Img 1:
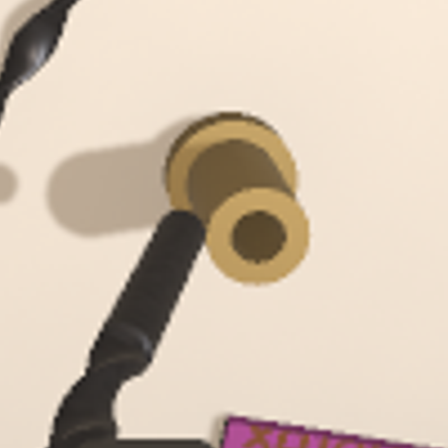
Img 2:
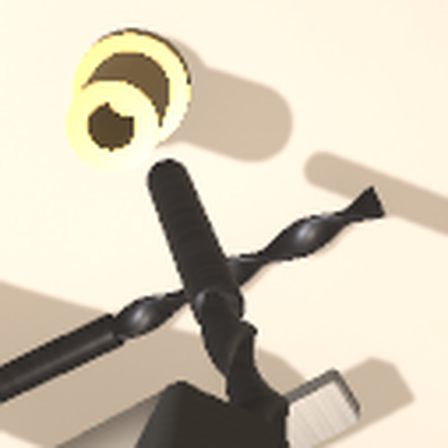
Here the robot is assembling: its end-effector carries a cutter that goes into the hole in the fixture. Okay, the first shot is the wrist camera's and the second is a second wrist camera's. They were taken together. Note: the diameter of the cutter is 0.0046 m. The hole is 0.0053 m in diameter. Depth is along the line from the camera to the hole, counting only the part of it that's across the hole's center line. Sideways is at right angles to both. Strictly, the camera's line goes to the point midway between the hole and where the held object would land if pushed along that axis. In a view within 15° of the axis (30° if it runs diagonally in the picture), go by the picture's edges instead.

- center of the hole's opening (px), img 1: [258, 237]
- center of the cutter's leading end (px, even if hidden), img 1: [182, 230]
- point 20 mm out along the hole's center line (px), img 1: [296, 315]
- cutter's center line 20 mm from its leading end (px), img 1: [144, 306]
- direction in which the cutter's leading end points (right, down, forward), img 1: [0.29, -0.28, 0.91]
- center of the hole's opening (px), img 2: [111, 126]
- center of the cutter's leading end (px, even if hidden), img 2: [167, 177]
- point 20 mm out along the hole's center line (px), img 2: [84, 177]
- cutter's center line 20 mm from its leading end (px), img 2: [200, 260]
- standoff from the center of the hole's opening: 2.6 mm
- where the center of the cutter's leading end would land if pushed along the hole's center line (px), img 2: [169, 171]
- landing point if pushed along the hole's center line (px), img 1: [179, 222]
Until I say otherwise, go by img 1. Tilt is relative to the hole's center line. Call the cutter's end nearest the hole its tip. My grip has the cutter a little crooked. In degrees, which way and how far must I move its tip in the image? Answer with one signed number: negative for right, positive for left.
14°
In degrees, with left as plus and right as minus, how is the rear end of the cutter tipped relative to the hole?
+14°
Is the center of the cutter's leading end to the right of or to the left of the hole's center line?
left
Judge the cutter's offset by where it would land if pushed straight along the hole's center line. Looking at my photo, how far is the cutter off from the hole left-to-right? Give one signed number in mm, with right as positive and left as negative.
-6.4 mm
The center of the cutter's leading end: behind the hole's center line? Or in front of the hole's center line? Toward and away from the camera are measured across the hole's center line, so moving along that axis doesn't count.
in front
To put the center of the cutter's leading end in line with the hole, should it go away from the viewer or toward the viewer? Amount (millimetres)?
4.4 mm away
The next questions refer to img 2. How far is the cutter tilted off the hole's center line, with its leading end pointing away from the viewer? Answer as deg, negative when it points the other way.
-1
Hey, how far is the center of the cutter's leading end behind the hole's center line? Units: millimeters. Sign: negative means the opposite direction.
2.1
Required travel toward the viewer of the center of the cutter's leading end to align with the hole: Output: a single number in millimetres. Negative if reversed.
2.1
